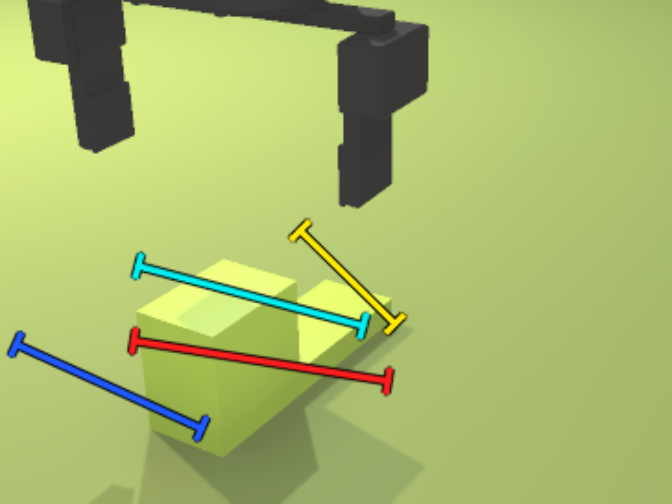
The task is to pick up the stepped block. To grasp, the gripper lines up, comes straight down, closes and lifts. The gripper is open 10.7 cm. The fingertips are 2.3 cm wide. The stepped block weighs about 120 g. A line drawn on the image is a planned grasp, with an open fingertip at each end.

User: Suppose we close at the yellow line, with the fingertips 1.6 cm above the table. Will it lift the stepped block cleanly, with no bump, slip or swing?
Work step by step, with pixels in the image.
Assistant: Open fingertips: [300, 230] and [395, 323]
Way in: clear.
Between the pads: nothing. They close 0.5 cm short of it.
Answer: No.
